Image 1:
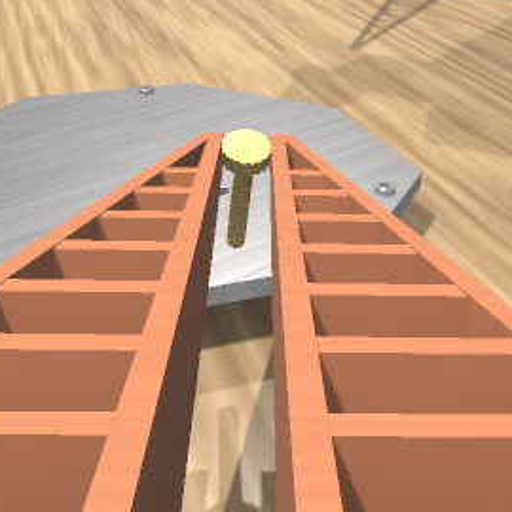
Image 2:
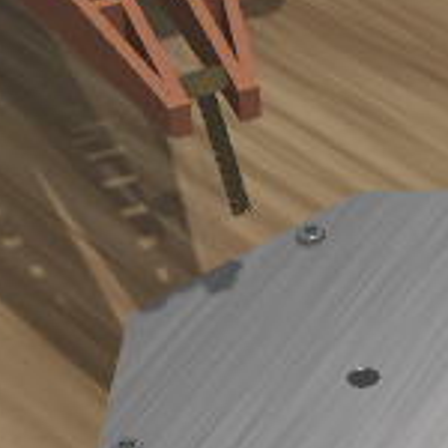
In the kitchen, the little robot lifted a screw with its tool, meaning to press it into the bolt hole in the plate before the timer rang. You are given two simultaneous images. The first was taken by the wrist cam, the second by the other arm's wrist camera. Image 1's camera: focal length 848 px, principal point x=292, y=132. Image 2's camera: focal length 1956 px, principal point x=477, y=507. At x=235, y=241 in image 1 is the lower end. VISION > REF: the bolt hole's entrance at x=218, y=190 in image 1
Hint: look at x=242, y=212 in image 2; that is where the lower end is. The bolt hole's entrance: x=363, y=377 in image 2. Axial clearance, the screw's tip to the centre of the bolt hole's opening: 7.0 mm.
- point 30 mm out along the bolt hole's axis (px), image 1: x=218, y=41
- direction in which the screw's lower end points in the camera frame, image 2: [0.24, 0.88, 0.40]
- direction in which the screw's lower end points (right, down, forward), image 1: [-0.12, 0.74, 0.66]
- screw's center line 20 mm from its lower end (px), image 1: x=246, y=147
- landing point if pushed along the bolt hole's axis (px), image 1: x=234, y=280
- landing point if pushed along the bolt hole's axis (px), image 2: x=247, y=253

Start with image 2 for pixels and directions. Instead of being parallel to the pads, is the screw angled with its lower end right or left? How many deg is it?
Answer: right, 5 deg
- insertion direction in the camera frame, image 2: [0.02, 0.74, 0.67]

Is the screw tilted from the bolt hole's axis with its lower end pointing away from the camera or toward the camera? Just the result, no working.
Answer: toward

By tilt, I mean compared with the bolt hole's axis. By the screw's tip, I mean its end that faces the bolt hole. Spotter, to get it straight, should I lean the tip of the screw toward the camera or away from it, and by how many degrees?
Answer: Away from the camera, 19°

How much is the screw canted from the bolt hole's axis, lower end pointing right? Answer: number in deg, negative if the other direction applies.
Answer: 10

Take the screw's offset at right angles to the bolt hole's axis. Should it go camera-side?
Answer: Yes.

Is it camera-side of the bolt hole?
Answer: No.
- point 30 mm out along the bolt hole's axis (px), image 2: x=348, y=185
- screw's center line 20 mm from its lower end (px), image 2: x=200, y=75

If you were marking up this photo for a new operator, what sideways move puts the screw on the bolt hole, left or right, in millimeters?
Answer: Right, 14.3 mm

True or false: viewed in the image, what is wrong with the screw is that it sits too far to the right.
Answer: False
